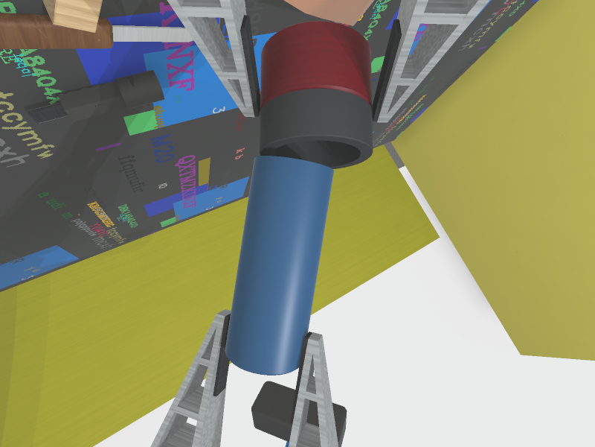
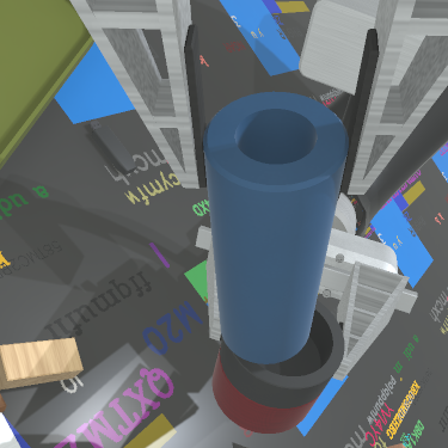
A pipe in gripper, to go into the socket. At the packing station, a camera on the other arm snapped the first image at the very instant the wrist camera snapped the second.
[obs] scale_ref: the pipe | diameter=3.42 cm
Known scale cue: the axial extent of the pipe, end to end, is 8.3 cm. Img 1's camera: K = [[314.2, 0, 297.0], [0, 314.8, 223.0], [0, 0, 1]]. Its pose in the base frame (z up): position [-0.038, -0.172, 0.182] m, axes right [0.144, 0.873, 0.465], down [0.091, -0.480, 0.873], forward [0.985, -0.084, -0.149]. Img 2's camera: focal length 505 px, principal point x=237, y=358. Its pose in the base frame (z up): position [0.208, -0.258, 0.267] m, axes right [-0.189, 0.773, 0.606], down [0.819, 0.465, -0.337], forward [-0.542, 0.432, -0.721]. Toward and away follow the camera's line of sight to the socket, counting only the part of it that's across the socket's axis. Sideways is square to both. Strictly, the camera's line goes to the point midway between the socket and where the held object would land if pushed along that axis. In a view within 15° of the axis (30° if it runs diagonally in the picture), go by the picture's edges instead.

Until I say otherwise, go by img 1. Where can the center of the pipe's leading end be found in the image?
x=294, y=165
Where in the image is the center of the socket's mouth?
x=315, y=156
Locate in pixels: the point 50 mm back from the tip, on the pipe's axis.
x=276, y=280
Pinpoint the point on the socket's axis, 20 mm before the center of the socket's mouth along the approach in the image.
x=315, y=203
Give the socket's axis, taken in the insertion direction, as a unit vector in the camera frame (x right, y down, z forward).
[0.00, -1.00, 0.09]
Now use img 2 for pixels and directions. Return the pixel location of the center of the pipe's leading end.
x=265, y=324
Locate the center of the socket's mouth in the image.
x=286, y=334
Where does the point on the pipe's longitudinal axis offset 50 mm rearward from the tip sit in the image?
x=270, y=233
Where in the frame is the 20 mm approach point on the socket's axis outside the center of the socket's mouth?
x=300, y=302
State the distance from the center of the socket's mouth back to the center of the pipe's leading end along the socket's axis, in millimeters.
3.5 mm
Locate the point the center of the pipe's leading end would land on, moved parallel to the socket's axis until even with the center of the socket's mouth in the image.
x=263, y=329
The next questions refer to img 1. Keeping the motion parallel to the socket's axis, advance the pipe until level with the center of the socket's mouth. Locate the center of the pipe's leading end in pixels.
x=294, y=157
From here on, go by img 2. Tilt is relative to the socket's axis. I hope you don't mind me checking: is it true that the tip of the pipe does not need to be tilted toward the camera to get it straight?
No
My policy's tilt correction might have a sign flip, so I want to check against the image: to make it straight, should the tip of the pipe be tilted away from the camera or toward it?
The tip should be tilted toward the camera.
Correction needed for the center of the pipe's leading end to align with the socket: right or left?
Right
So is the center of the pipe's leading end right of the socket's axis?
No
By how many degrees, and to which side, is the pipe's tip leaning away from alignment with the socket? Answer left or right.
9 degrees, right
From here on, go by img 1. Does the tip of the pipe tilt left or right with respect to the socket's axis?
Right
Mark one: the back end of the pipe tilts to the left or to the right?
left
